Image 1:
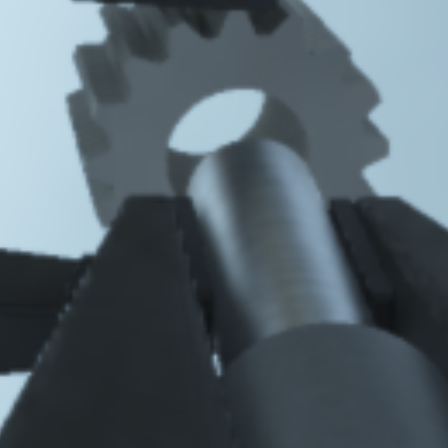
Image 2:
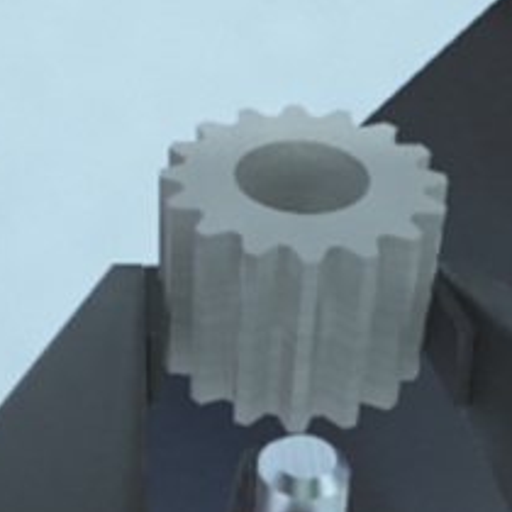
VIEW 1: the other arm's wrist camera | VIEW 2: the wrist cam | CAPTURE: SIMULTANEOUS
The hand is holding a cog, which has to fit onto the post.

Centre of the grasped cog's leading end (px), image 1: (238, 159)
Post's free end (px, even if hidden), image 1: (249, 192)
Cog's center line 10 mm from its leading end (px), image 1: (217, 121)
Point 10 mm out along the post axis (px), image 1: (235, 147)
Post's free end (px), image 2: (304, 456)
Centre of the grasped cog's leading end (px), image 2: (288, 338)
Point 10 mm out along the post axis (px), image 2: (311, 377)
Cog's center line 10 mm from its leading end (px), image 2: (295, 254)
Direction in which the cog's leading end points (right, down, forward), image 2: [0.02, 0.83, 0.56]
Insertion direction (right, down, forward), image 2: [0.01, 0.87, 0.50]
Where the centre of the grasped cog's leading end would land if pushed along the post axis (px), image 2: (279, 451)
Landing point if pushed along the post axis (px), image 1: (258, 223)
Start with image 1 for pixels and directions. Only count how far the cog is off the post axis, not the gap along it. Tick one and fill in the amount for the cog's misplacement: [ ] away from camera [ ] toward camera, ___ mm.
Away from camera, 2.5 mm
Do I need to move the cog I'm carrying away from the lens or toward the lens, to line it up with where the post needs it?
I need to move it toward the lens.
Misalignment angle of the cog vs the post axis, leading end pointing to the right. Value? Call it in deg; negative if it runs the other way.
4.4
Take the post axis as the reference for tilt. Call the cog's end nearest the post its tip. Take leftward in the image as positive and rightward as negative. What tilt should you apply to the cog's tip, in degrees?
4.4°
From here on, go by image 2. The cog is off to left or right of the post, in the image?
Left
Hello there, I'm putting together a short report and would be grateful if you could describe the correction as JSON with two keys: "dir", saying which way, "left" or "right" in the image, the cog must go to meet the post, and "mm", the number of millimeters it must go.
{"dir": "right", "mm": 2.5}
